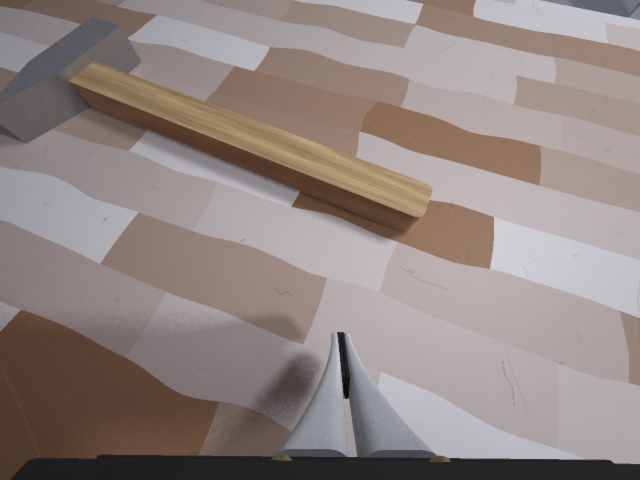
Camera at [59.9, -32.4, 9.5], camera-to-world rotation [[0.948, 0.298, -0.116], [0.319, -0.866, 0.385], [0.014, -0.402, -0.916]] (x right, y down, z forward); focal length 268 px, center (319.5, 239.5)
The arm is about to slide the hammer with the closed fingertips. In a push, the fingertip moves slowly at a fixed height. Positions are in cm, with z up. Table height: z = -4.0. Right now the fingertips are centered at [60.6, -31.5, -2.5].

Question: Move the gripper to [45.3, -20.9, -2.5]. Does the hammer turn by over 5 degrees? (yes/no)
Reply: yes
